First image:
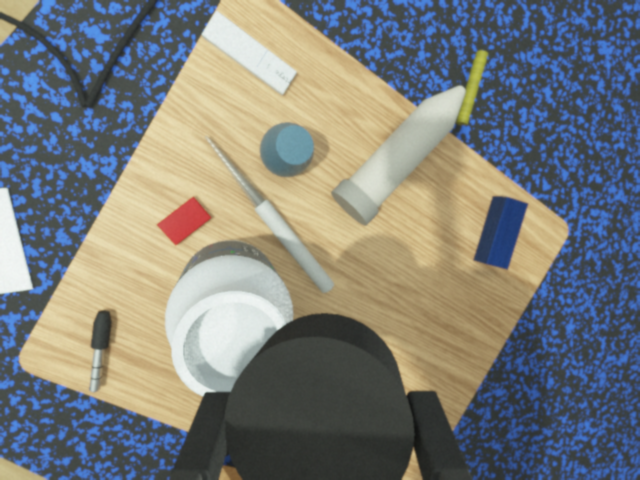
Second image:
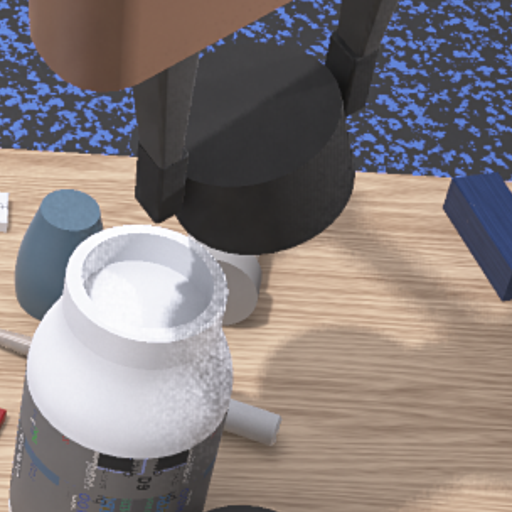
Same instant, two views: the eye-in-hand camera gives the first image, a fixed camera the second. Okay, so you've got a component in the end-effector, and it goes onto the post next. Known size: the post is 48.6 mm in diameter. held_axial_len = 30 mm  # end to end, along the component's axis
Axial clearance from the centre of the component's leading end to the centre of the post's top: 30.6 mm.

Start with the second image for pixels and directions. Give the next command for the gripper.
Swing the component's rear end 18.0 degrees to the right and 9.9 degrees further from the camera, pivoting on its leading end. Shift the component 27 mm to the left and 18 mm nearer to the camera. Then slide it straight on.
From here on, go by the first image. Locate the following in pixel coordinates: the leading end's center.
(326, 386)
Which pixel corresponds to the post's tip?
(233, 348)
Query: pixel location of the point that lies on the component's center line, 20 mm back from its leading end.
(320, 413)
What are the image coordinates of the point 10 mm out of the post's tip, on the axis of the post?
(233, 358)
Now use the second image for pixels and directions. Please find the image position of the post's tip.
(147, 279)
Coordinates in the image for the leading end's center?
(262, 182)
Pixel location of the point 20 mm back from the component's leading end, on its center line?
(250, 137)
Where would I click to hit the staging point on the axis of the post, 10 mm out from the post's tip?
(152, 255)
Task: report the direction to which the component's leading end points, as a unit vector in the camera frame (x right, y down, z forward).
[0.23, 0.66, 0.72]
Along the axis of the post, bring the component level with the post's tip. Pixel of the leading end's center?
(244, 256)
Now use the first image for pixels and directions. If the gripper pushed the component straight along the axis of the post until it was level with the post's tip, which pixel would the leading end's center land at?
(308, 352)
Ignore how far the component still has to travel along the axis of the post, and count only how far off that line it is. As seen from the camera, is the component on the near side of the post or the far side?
far
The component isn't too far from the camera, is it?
Yes, it is.
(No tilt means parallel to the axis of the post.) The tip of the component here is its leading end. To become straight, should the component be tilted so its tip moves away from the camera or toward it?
It should be tilted so its tip moves toward the camera.
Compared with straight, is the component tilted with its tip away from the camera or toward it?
It's tilted with its tip away from the camera.
